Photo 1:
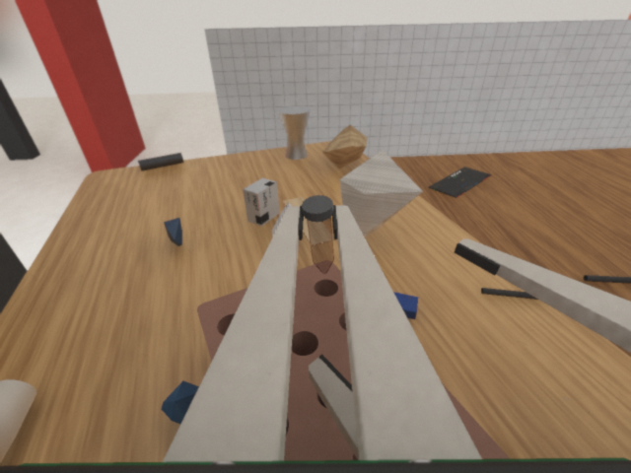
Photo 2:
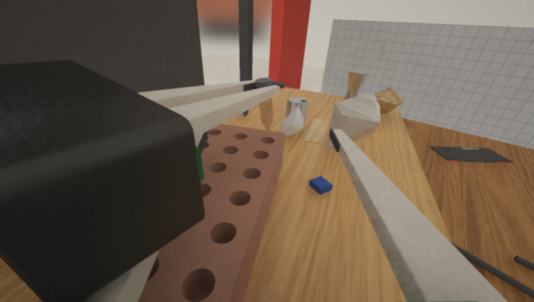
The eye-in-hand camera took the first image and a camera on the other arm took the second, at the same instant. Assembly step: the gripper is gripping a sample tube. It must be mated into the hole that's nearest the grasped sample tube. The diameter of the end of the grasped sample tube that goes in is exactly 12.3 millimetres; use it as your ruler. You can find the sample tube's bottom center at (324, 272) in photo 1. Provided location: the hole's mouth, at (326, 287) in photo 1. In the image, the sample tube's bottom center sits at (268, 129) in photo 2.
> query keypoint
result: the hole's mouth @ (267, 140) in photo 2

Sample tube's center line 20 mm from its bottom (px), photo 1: (322, 247)
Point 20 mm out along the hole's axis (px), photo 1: (326, 262)
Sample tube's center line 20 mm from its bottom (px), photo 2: (266, 110)
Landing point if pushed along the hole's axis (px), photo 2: (267, 139)
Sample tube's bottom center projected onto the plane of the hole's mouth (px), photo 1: (324, 286)
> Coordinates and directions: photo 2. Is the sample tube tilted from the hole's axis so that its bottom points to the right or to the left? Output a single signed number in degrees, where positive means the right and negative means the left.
7.4
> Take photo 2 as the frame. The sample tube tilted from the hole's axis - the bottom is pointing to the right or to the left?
Right
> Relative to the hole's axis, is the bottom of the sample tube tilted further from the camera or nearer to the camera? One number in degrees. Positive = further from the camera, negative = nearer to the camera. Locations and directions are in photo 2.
2.4
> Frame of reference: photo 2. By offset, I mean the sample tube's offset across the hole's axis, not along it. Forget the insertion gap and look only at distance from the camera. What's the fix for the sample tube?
Move it toward the camera.
